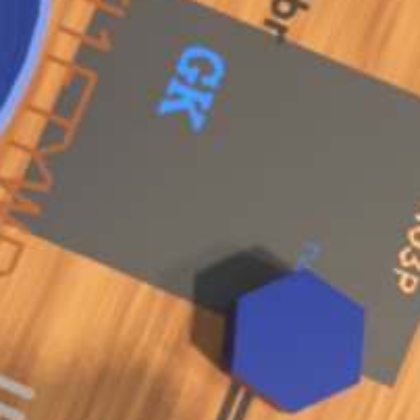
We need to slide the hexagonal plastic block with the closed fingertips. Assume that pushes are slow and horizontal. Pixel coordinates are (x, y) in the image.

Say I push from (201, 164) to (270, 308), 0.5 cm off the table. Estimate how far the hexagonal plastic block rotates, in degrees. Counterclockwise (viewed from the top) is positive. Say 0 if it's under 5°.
0
